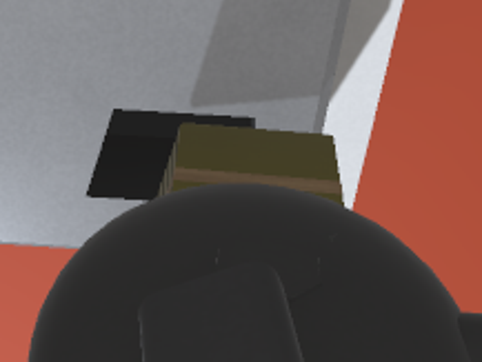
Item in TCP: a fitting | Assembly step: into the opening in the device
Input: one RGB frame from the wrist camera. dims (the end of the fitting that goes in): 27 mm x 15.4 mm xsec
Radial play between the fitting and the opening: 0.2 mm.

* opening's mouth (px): (178,159)
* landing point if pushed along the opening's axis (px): (244,141)
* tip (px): (250,174)
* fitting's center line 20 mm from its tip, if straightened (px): (265,261)

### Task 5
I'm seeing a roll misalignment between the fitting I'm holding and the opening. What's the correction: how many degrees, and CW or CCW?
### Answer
2° CW

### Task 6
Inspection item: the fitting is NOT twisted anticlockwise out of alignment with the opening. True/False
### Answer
False
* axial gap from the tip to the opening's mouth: 9 mm
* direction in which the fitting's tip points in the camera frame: [0.15, -0.54, 0.83]
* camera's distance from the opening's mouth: 14.7 cm

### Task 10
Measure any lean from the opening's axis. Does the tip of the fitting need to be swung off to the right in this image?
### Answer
No.

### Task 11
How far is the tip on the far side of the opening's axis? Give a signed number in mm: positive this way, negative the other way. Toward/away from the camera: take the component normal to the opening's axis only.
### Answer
-2

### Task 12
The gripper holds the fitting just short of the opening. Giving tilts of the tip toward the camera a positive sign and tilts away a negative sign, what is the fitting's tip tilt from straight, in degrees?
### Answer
-2°
